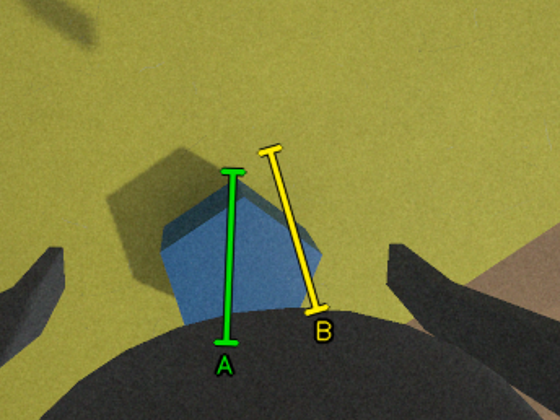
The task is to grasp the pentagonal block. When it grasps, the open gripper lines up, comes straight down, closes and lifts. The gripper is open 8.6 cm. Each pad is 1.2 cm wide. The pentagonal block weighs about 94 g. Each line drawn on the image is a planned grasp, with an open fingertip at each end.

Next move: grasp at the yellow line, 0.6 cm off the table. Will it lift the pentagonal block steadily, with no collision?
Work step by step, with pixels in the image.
Open fingertips: (270, 150) and (316, 309)
Way in: clear.
The fingers overlap it by 2.6 cm from their tips.
They meet a corner or a slope.
That's too steep for friction to hold.
Answer: No
